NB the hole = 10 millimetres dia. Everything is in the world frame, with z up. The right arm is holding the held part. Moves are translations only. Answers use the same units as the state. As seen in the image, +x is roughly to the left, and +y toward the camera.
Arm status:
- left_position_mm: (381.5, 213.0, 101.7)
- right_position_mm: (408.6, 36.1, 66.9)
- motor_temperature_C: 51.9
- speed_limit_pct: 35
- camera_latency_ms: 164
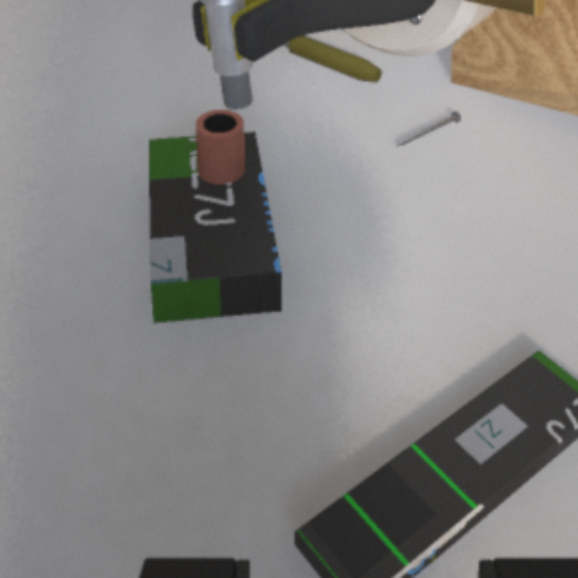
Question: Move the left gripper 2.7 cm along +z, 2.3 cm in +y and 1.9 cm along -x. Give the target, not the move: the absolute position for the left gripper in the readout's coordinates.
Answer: (362.5, 236.0, 128.7)

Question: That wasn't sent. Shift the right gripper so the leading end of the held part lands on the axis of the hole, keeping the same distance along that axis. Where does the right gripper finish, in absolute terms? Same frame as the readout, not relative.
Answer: (414.7, 31.4, 66.9)

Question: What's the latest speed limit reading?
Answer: 35%
